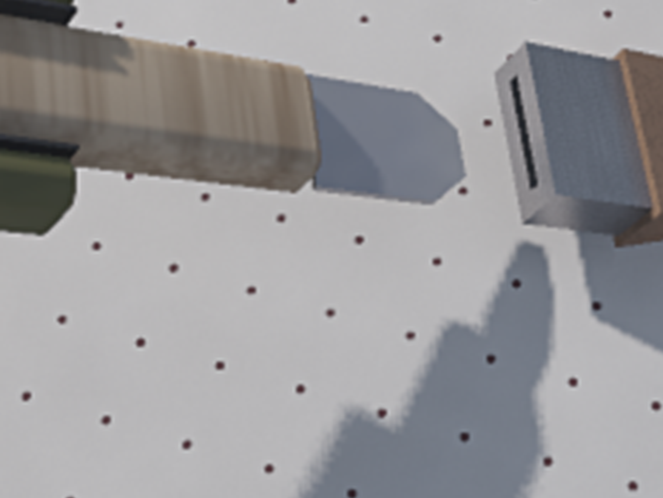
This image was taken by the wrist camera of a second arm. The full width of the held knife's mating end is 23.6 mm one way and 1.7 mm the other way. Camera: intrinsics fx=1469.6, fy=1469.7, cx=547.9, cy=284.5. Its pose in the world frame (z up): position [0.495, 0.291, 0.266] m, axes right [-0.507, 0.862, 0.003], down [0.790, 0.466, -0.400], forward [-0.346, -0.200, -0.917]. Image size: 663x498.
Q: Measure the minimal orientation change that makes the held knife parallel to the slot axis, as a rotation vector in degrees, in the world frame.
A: [1, 0, -1]

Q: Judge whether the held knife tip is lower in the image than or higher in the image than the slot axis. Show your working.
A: Leading end at [460, 153], slot at [523, 131]
Gap along the axis ≈ 9.7 mm
Pushed straight in, it lands at [503, 159]
Its miss has a component of 30.9 px toward the bottom of the picture
Scale that way ≈ 5.18 px/mm
Offset = 30.9 / 5.18 = 6.0 mm
Answer: lower

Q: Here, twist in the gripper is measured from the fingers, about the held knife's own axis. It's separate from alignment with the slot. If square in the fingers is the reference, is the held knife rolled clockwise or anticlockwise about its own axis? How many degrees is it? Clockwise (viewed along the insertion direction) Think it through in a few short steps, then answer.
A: Across its leading end, its midline runs from [456, 130] to [465, 177]
Square in the fingers, that would run from [458, 128] to [463, 179]
So it's rolled about 8° anticlockwise
Answer: anticlockwise, 8°

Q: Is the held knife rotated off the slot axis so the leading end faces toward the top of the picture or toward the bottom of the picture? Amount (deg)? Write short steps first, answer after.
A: Leading end at [460, 153]
50 mm back along its center line: [213, 117]
If it were straight, that would be at [211, 116]
The difference has a component of 0.8 px toward the bottom of the picture
At about 5.8 px/mm, that's 0.8 / 5.8 = 0.1 mm
Its back end leans asin(0.1 / 50) = 0° that way
Answer: 0°

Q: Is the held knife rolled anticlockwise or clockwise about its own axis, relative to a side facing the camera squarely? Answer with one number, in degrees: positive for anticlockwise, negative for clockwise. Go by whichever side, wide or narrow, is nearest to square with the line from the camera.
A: 33

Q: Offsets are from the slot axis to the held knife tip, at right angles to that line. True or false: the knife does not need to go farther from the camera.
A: True

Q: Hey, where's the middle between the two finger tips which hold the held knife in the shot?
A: [61, 100]

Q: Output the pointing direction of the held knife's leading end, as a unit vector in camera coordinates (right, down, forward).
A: [0.82, 0.07, 0.57]

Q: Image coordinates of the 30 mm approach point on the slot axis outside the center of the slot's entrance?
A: [384, 108]

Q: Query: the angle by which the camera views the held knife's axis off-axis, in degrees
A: 59°

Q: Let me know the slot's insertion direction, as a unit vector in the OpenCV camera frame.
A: [0.83, 0.08, 0.55]

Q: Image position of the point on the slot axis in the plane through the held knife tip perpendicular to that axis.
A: [480, 124]
